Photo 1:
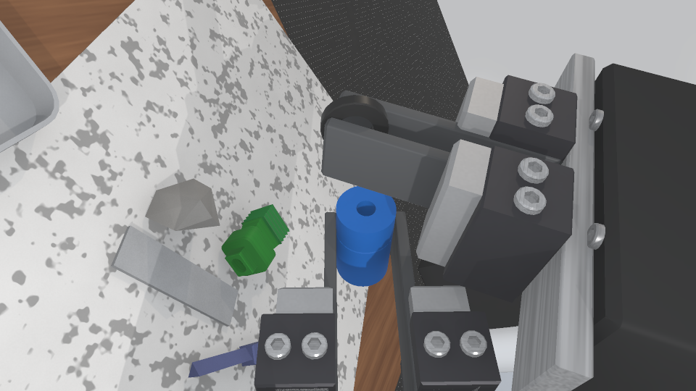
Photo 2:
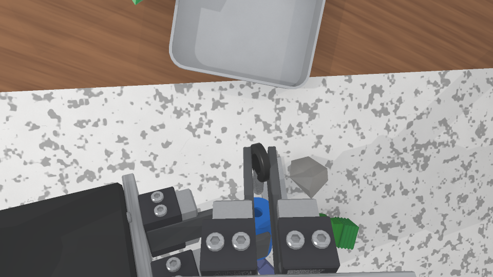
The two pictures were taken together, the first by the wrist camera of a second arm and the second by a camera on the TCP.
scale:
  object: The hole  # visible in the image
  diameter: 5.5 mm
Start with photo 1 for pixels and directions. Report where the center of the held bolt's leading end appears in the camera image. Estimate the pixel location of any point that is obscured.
[355, 178]
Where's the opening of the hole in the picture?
[366, 208]
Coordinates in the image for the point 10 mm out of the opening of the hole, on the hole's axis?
[367, 185]
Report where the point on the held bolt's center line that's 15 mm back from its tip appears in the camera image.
[354, 135]
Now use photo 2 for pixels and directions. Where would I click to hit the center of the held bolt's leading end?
[257, 190]
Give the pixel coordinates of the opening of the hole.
[256, 212]
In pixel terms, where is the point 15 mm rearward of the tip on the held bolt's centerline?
[259, 167]
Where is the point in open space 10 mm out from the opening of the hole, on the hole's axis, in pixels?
[257, 199]
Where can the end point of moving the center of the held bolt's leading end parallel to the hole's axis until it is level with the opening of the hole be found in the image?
[257, 205]
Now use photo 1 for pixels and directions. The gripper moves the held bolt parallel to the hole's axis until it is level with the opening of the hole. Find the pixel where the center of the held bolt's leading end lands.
[354, 204]
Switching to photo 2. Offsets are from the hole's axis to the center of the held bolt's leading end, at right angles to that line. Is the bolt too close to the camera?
No.
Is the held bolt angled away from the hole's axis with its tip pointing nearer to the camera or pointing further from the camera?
Nearer
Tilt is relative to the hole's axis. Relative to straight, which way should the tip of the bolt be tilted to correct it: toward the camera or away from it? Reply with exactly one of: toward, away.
away
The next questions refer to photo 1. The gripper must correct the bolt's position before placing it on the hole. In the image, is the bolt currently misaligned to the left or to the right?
To the left
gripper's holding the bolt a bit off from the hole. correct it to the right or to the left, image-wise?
to the right
